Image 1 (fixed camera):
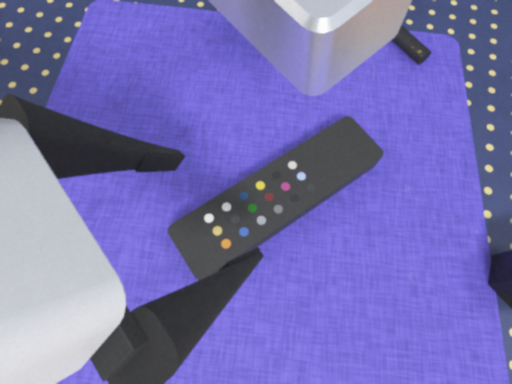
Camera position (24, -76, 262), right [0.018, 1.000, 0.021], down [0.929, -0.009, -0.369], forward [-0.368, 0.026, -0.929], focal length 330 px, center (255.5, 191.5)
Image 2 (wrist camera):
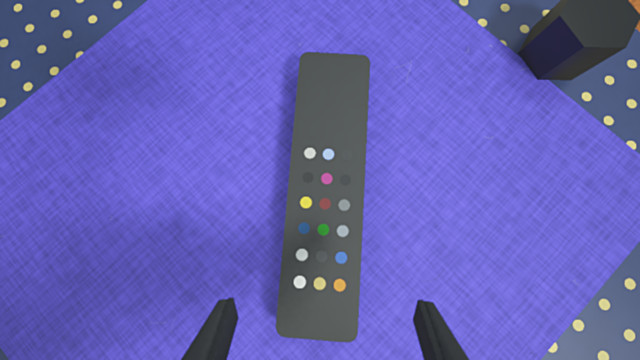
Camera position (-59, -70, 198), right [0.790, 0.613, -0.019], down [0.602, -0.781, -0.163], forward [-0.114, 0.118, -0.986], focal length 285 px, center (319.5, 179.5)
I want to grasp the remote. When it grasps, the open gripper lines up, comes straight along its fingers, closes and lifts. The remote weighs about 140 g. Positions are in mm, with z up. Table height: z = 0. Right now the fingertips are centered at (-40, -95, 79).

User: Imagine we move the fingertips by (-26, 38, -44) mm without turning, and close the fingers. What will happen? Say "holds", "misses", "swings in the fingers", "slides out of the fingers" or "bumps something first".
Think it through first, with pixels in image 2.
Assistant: Open fingertips: (268, 201) and (391, 201)
Their height above the table: 36 mm
Way in: clear.
Between the pads: nothing. They close 16 mm short of it.
Answer: misses

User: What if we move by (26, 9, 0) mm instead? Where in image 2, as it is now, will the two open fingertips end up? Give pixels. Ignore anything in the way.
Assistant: (302, 332) and (484, 335)

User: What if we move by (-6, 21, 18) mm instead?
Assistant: (248, 259) and (453, 260)
